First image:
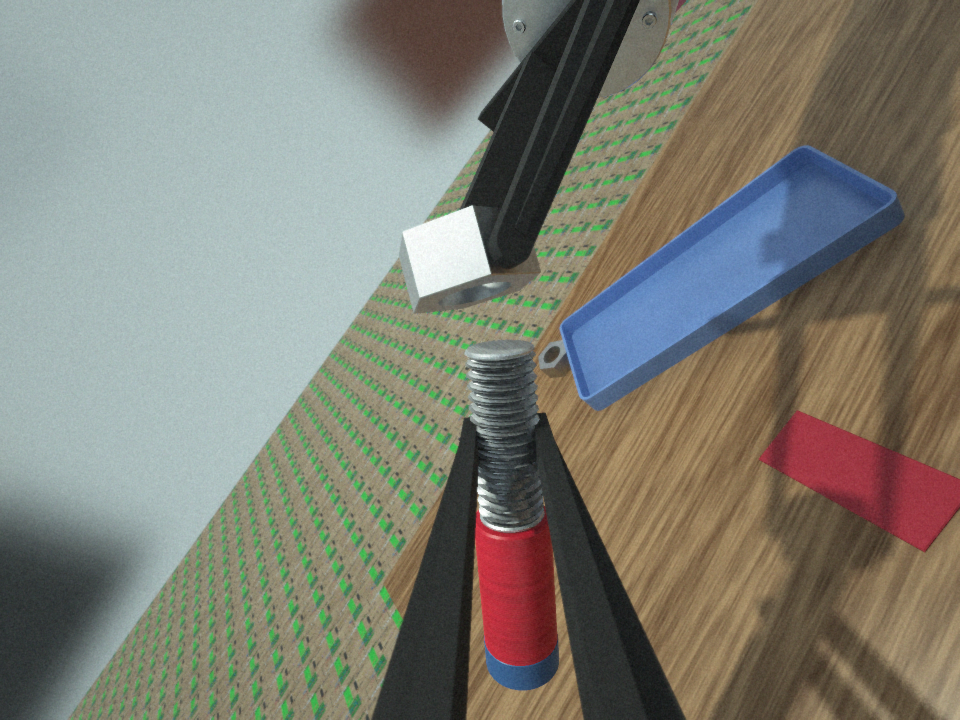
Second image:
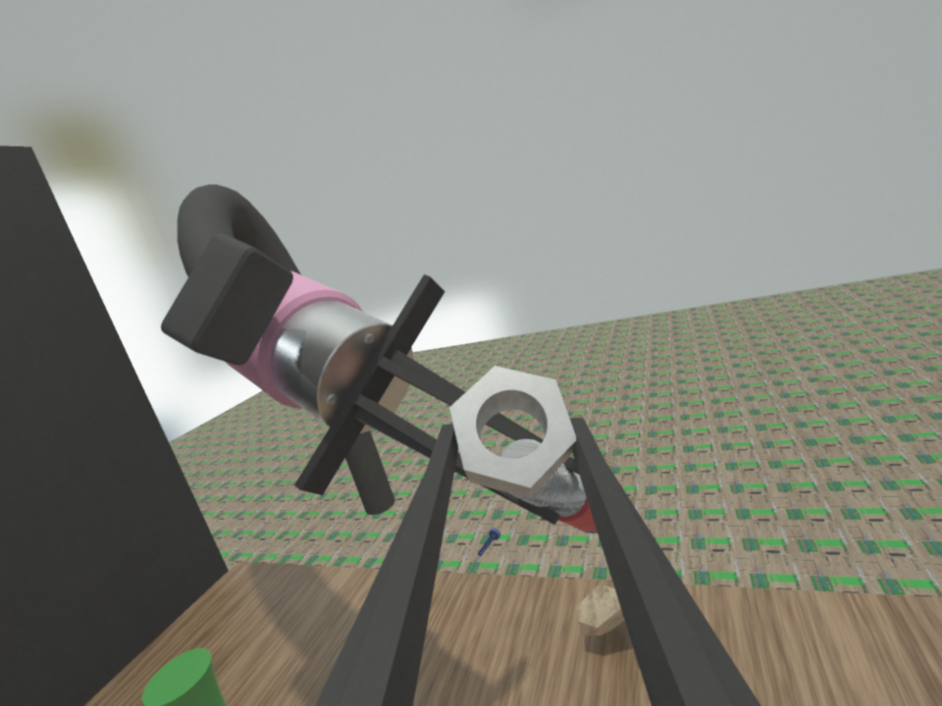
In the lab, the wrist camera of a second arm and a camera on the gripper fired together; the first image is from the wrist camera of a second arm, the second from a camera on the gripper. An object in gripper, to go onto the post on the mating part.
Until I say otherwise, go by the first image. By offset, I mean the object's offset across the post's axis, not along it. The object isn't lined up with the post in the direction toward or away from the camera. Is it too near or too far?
Too near
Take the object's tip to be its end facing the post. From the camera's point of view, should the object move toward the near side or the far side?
Toward the far side.
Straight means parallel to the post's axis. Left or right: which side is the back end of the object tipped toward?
Left
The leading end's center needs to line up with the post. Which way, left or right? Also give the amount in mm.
right, 5.4 mm
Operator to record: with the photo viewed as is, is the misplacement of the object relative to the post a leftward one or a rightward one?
Leftward
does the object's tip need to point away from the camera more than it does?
yes
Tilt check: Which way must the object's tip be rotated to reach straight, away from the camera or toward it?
The tip must be rotated 17° away from the camera.
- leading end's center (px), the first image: (475, 294)
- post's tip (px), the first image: (499, 346)
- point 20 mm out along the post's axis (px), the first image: (494, 273)
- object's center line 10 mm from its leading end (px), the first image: (465, 258)
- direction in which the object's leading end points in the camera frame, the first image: [0.26, 0.96, -0.06]
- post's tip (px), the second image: (523, 466)
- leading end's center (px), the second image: (512, 440)
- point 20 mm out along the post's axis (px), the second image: (500, 453)
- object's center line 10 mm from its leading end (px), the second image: (512, 430)
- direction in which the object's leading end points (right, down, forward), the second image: [0.09, 0.45, 0.89]
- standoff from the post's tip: 15.0 mm
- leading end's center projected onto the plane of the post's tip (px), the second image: (528, 451)
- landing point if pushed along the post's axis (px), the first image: (479, 348)
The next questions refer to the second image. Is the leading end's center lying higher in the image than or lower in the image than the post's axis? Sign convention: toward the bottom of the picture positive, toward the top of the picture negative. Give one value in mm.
-5.1
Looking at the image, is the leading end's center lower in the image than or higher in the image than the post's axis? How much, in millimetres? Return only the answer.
higher, 5.1 mm
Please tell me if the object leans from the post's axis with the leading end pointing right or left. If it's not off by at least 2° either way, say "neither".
left
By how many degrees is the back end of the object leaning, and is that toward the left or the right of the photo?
20°, toward the right.
